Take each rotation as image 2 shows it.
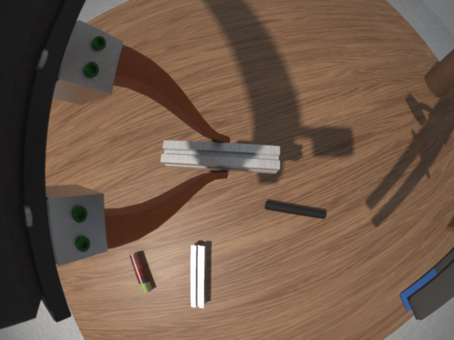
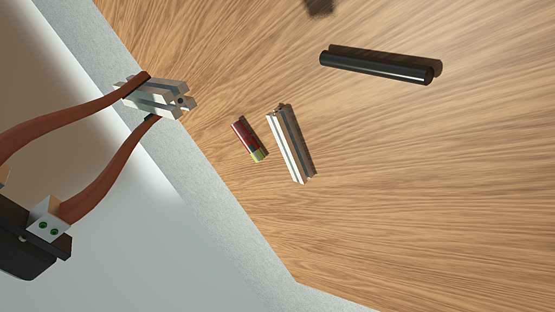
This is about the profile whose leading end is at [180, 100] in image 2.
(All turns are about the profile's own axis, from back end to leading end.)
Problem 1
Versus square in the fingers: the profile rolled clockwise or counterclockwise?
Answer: clockwise
